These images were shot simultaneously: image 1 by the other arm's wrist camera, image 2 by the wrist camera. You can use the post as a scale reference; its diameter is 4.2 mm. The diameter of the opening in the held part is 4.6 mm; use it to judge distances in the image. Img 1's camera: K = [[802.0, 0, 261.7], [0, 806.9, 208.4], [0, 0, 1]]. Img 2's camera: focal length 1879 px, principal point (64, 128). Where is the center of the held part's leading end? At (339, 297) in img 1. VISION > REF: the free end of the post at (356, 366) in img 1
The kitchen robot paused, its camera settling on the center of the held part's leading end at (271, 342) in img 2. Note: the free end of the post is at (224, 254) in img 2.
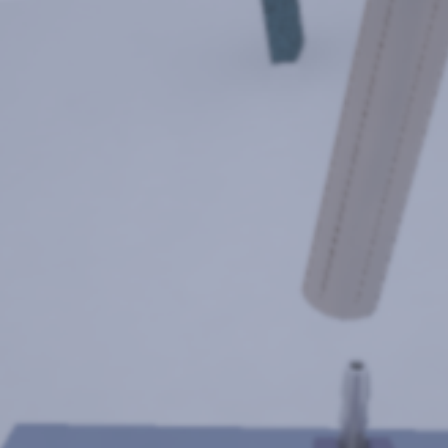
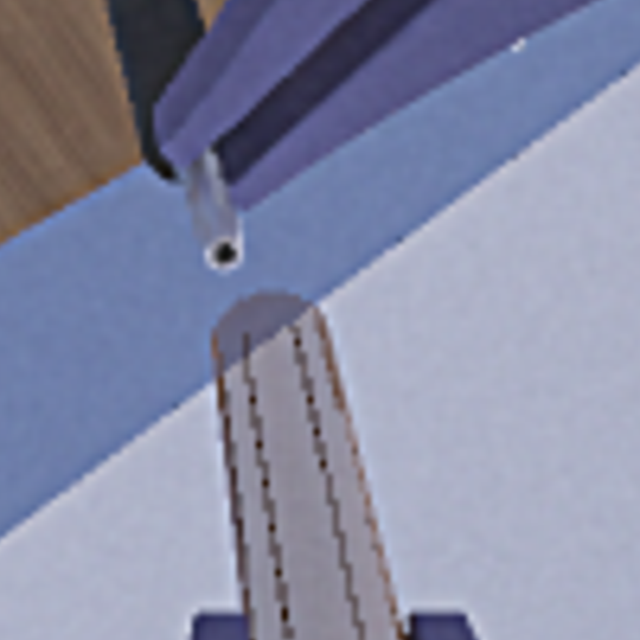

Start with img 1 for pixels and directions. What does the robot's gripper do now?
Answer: Swing the held part's rear end 9.2° left, pivoting on its leading end. Move the held part 2.8 mm right. Then guide it straight on.
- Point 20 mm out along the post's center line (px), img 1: (366, 233)
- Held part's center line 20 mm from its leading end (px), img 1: (375, 155)
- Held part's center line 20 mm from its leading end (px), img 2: (294, 473)
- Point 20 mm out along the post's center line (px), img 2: (265, 393)
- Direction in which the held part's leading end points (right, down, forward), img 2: [0.02, -0.35, 0.93]
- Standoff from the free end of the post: 10.8 mm
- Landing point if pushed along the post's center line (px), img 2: (248, 271)
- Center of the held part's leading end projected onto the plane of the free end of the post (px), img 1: (335, 366)
